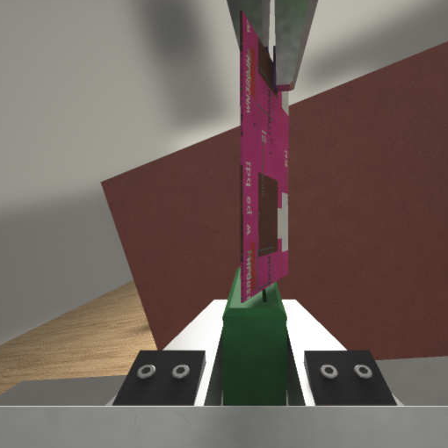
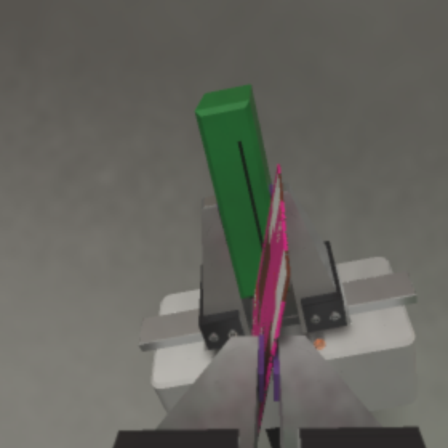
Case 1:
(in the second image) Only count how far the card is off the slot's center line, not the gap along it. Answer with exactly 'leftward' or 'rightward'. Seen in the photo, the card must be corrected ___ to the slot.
leftward
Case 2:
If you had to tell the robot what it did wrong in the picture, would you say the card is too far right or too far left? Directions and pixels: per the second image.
I'd say it's too far right.
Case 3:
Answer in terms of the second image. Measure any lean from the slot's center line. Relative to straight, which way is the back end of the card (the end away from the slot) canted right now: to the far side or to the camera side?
Camera side
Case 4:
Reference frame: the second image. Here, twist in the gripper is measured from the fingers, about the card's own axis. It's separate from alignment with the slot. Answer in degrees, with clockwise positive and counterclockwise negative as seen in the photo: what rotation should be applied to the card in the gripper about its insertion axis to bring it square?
-10°
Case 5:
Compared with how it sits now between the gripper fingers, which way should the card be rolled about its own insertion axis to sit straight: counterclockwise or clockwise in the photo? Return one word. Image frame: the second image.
counterclockwise
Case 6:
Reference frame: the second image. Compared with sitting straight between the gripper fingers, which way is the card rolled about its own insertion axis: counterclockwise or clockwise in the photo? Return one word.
clockwise
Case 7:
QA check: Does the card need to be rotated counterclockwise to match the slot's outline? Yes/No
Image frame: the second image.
Yes
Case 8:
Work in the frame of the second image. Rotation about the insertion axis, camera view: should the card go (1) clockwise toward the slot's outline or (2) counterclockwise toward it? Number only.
2
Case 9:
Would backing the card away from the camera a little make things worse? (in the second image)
Yes
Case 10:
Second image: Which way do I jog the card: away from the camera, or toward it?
toward
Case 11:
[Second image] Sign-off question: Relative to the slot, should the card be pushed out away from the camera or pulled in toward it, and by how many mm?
In toward the camera, 7.9 mm
